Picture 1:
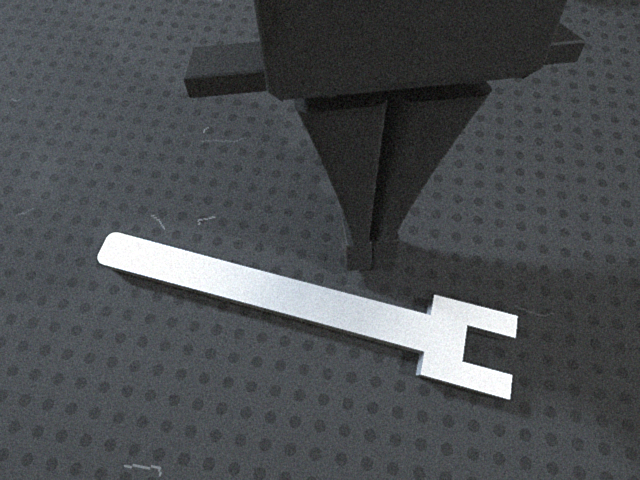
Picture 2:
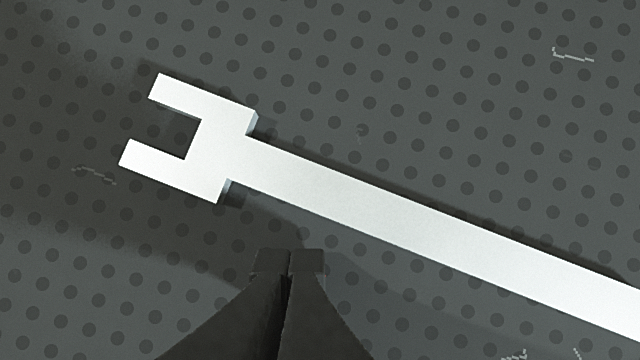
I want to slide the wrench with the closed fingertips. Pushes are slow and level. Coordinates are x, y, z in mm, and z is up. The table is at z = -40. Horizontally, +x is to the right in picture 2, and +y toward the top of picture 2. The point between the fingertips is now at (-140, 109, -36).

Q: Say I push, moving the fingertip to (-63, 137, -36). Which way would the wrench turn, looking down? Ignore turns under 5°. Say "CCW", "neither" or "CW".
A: CCW

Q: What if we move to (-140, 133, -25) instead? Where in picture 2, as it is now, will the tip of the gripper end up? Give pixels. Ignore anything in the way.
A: (289, 198)

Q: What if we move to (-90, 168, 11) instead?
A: (496, 37)

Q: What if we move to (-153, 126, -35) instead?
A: (252, 224)
